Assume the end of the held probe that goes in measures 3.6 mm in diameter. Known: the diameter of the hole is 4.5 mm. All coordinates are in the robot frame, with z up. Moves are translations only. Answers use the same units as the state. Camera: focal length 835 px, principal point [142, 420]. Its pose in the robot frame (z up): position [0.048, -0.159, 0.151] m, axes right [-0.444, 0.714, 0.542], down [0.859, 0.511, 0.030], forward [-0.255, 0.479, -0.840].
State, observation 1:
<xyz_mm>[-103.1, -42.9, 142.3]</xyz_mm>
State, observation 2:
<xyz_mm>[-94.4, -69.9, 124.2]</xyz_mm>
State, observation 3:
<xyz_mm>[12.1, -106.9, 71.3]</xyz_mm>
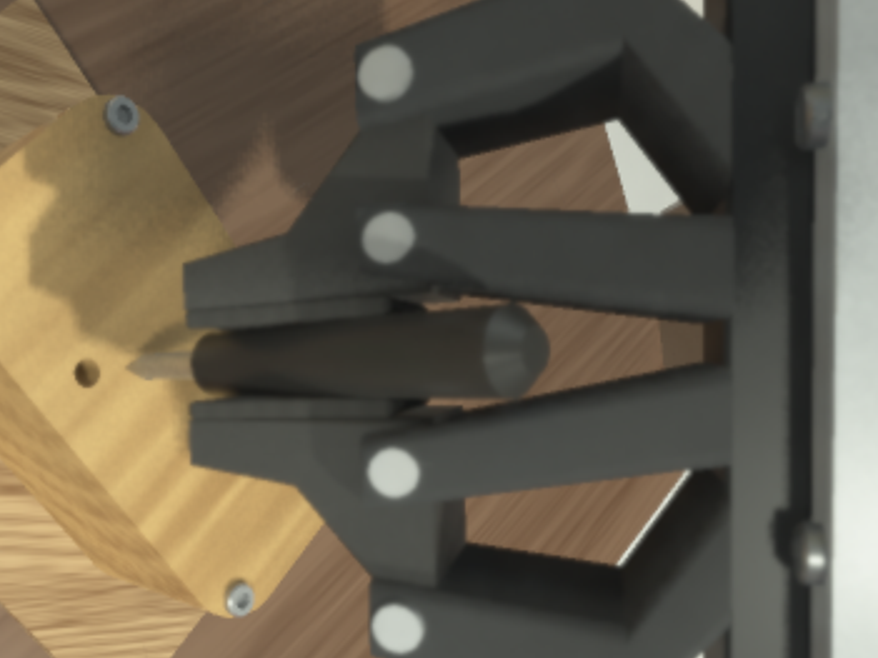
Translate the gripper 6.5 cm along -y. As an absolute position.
[12.1, -171.9, 71.3]
